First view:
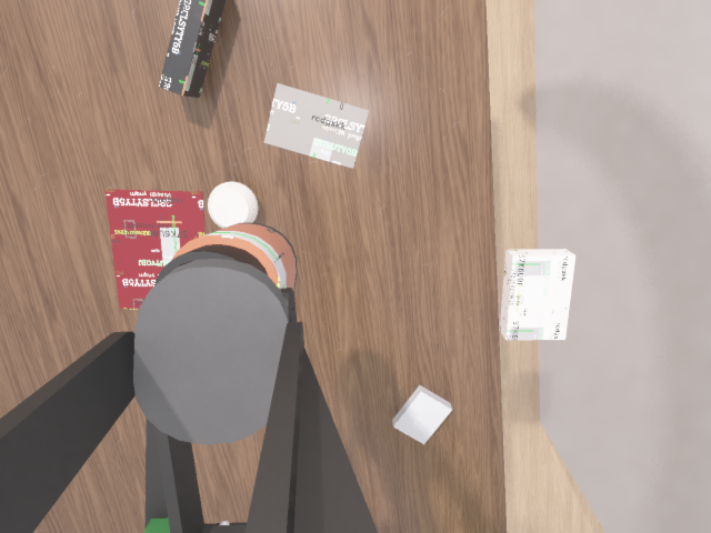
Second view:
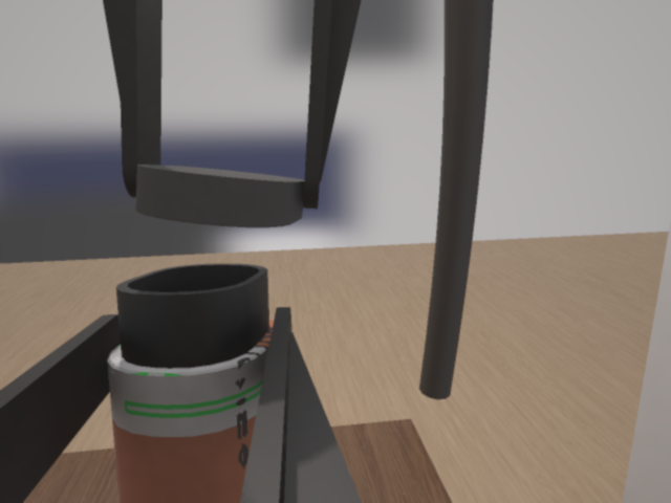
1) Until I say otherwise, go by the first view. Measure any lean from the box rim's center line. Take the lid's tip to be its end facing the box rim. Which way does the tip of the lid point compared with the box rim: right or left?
Left
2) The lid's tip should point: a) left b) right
b
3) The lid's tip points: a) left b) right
a
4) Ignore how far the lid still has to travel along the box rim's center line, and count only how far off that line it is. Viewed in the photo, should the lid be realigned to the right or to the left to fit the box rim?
Left
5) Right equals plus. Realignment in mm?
-9.9 mm
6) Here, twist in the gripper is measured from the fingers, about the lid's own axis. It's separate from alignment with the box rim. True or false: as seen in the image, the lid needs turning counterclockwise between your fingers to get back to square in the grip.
True
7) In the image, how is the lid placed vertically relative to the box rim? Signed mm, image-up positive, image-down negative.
-1.5 mm
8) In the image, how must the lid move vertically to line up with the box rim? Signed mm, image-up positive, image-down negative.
+1.5 mm
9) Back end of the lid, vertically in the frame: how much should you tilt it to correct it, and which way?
3°, up
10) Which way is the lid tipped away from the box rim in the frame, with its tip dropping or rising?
rising
